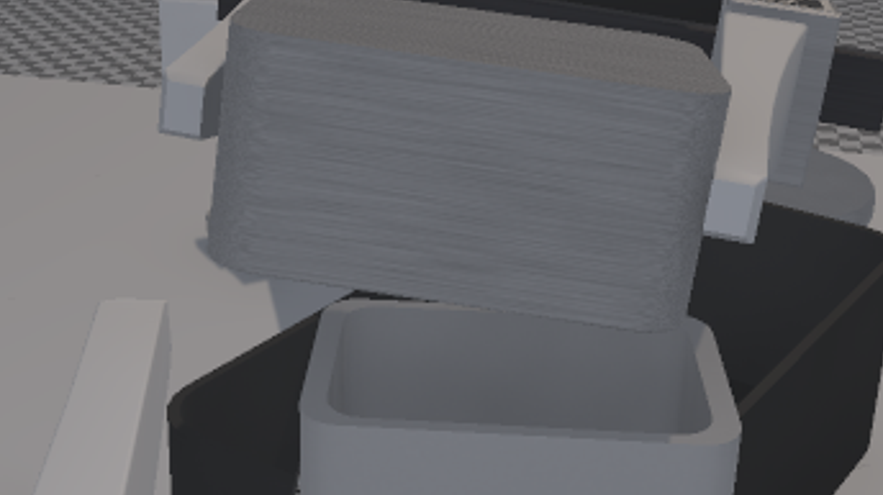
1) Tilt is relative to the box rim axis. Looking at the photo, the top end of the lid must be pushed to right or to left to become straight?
left

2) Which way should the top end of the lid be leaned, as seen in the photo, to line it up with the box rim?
Left

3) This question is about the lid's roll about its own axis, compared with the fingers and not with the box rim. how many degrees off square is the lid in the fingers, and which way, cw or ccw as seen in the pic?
8° ccw

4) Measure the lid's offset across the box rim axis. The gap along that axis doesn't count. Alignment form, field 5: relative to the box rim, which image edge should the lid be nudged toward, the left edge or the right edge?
Right edge

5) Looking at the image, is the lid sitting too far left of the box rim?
Yes

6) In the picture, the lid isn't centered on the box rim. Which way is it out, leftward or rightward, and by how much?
Leftward, 9 mm

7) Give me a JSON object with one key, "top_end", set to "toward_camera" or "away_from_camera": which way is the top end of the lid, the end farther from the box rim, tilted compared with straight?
{"top_end": "away_from_camera"}
